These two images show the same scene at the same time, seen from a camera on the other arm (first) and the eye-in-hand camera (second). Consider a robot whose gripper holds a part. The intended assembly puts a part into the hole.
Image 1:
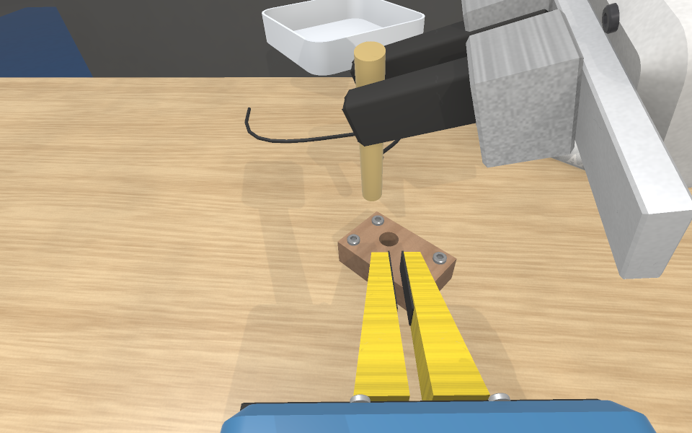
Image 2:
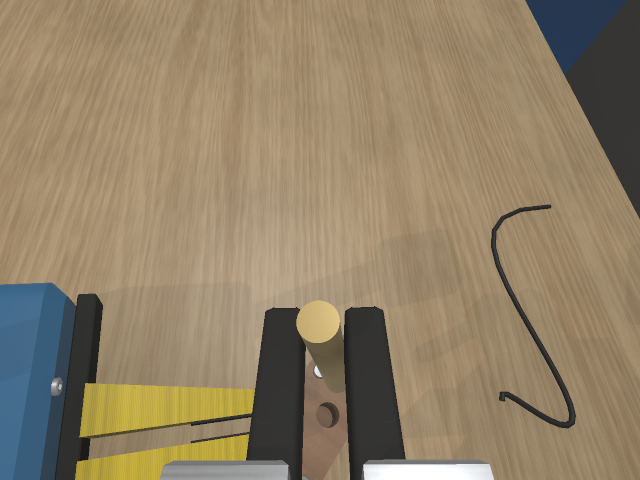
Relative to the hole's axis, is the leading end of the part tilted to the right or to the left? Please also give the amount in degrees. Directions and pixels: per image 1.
0°
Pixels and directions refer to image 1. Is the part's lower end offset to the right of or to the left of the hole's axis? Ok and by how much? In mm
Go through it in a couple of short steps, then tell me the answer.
Leading end at (372,193), hole at (388,239)
Gap along the axis ≈ 30.2 mm
Pushed straight in, it lands at (371,241)
Its miss has a component of 17.2 px to the left
Scale that way ≈ 2.09 px/mm
Offset = 17.2 / 2.09 = 8.2 mm
Answer: 8.2 mm left
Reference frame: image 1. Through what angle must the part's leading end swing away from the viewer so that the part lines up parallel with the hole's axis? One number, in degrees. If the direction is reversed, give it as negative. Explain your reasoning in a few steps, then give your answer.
If it were straight, the part would be seen about 50° from end-on
It's seen about 34° from end-on
Its back end leans 50 - 34 = 16° toward the viewer, so its leading end points away from the viewer
Answer: -16
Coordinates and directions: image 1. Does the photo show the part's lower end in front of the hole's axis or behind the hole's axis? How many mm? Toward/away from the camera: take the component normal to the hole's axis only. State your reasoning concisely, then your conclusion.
Image 1: leading end at (372,193), hole at (388,239)
Image 2: leading end at (337,379), hole at (327,414)
Let g be the gap along the axis, d the offset away from image 1's camera, and s the offset to the right in image 1
s ≈ -8.2 mm
In image 1 it looks 18.8 mm out along the axis: 0.68 g + 0.73 d + 0.03 s = 18.8
In image 2 it looks 7.7 mm out along the axis: 0.22 g + 0.9 d - 0.37 s = 7.7
Solving: g = 30.4 mm, d = -2.3 mm
Answer: 2.3 mm in front
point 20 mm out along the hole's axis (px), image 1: (390,208)
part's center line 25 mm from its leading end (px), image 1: (371,154)
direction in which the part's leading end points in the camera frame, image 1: [0.07, 0.51, 0.86]
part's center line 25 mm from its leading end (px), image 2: (332,364)
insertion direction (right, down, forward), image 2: [-0.18, 0.48, 0.86]
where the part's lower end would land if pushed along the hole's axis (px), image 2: (321,393)
